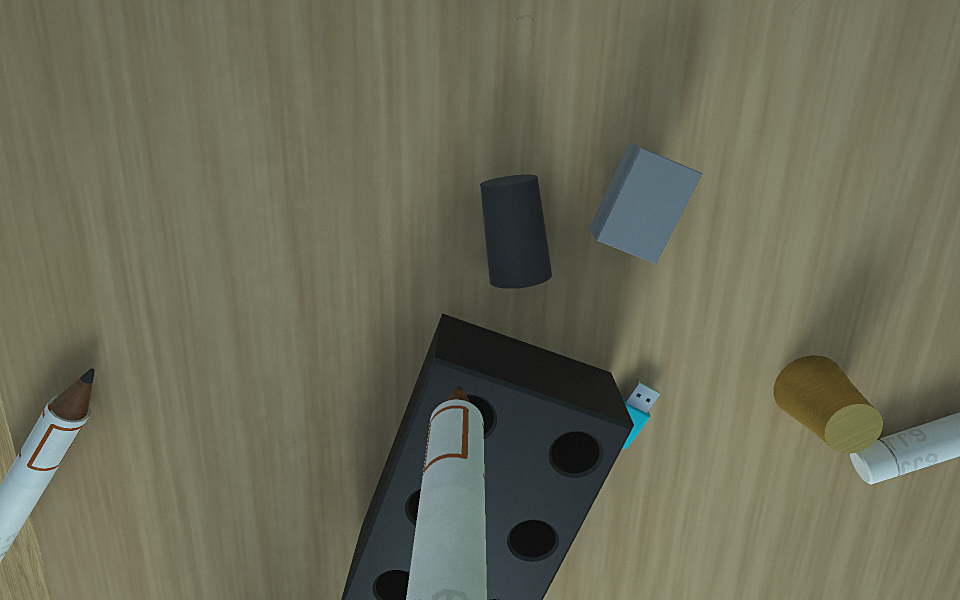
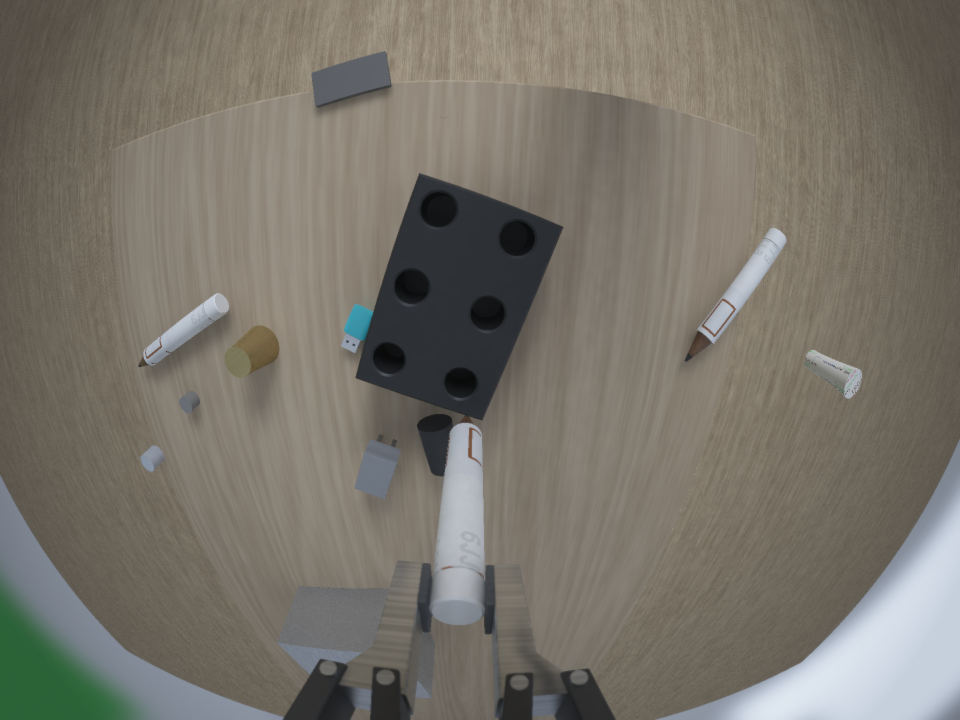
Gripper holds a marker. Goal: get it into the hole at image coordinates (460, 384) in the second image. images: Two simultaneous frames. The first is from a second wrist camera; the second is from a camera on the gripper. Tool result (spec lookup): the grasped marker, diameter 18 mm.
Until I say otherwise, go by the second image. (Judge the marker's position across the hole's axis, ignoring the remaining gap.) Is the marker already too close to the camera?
No

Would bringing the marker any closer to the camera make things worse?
No

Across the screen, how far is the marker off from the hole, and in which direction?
4.7 mm to the right

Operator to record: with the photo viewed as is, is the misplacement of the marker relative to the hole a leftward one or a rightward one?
Rightward

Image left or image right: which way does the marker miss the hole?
Image right
